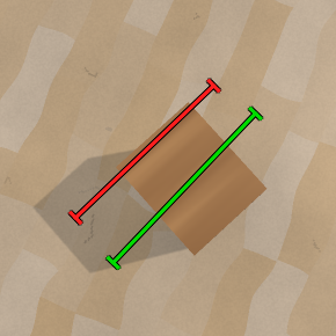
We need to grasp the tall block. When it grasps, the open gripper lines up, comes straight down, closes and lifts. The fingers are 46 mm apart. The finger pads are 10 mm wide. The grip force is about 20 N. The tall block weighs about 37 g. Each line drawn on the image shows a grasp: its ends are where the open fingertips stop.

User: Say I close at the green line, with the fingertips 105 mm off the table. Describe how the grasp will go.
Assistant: The fingers miss it, and close on air.
